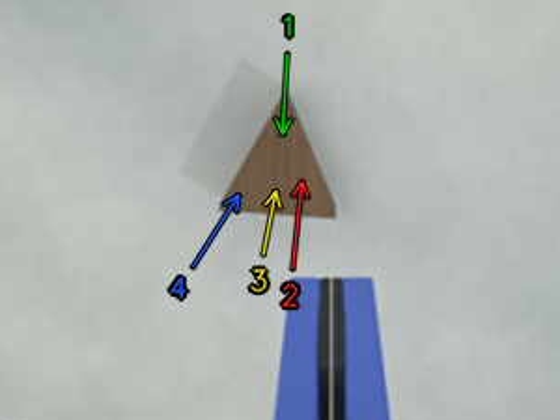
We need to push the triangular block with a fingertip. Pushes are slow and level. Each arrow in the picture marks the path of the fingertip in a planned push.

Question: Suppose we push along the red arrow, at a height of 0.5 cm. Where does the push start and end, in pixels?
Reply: From (292, 269) to (301, 181)

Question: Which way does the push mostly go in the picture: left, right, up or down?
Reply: up

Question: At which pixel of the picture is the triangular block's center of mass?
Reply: (280, 170)

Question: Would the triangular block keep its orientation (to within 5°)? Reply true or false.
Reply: false
